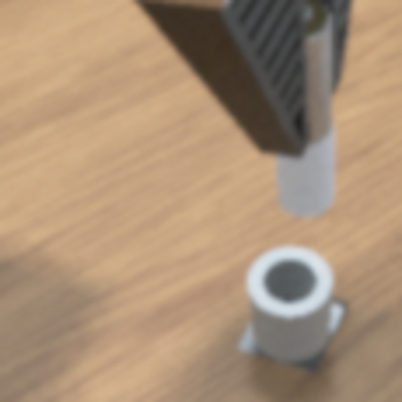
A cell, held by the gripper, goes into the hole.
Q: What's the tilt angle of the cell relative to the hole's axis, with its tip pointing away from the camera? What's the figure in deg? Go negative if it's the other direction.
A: -1

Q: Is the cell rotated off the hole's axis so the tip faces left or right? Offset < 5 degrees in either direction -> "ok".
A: ok
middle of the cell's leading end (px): [305, 197]
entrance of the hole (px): [289, 280]
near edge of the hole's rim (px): [290, 303]
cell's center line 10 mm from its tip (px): [304, 161]
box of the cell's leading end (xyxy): [279, 176, 332, 217]
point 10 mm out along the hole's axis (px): [288, 252]
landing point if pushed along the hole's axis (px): [306, 284]
